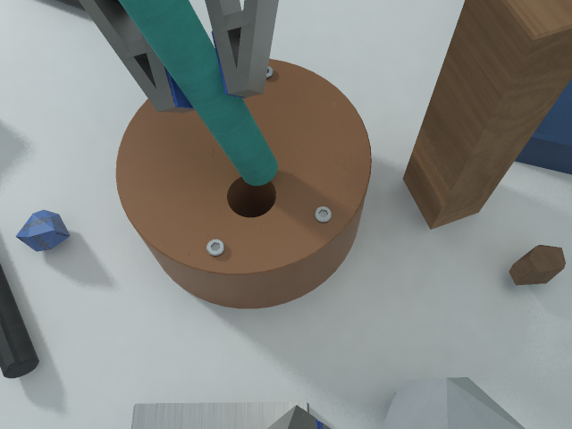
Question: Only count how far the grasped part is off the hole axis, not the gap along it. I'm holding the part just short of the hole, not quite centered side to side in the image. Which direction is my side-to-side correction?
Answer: Leftward.

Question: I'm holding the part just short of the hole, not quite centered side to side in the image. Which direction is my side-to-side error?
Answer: Rightward.

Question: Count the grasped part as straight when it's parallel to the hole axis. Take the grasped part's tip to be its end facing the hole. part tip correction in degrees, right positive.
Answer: -13.8

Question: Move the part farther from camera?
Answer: No
